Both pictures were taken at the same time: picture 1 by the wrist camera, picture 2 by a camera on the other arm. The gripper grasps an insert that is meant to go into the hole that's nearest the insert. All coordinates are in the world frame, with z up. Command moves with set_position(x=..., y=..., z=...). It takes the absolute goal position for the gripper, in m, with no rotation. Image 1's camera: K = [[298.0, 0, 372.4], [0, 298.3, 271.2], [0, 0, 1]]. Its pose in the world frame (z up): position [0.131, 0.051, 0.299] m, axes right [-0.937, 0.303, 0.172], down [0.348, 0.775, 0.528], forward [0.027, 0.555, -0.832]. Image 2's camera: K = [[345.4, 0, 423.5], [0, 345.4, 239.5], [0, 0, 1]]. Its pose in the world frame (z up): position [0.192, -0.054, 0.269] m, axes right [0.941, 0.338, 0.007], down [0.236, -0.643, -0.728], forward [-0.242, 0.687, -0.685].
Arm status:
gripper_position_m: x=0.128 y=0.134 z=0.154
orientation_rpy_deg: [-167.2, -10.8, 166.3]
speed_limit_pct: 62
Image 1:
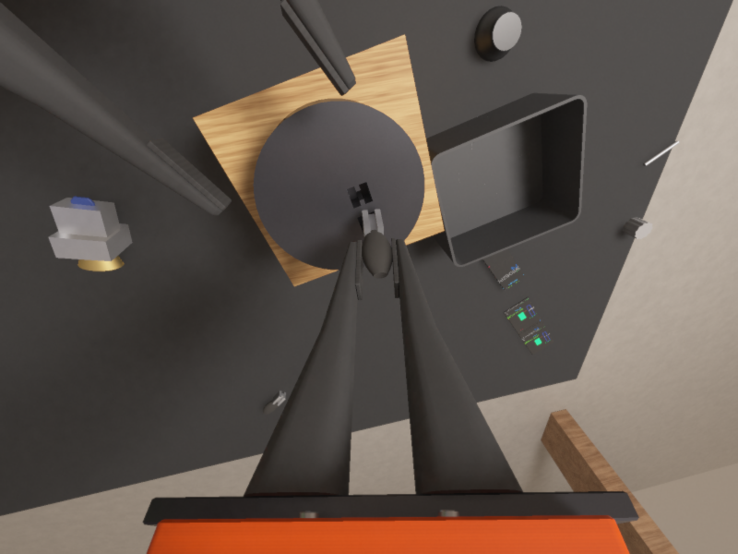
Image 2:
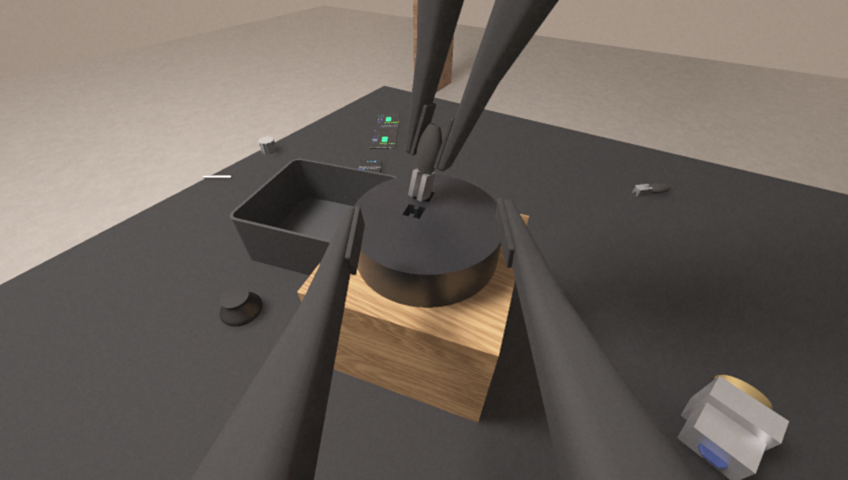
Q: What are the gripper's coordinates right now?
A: x=0.128 y=0.134 z=0.154

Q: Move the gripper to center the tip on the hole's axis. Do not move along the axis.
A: set_position(x=0.130, y=0.138, z=0.154)

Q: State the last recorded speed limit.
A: 62%

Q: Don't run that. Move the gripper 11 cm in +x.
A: set_position(x=0.238, y=0.134, z=0.154)
